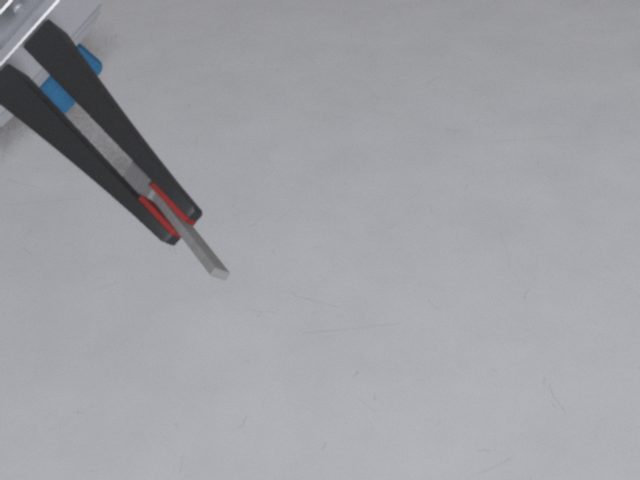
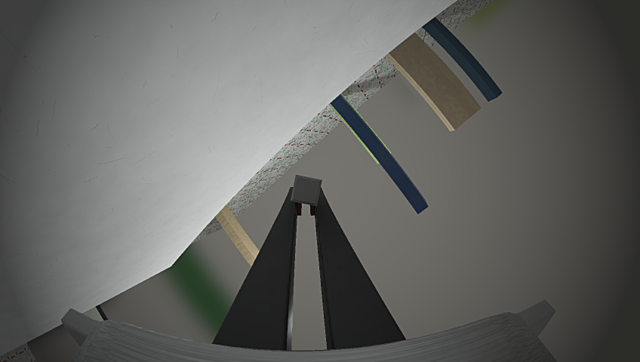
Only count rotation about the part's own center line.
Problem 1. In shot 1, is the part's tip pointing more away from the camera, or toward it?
Toward

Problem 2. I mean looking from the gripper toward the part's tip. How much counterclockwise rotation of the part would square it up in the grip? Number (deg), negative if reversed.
+12

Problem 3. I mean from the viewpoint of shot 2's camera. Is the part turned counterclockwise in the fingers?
No

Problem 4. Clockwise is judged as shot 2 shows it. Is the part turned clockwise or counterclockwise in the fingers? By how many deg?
Clockwise, 12 degrees
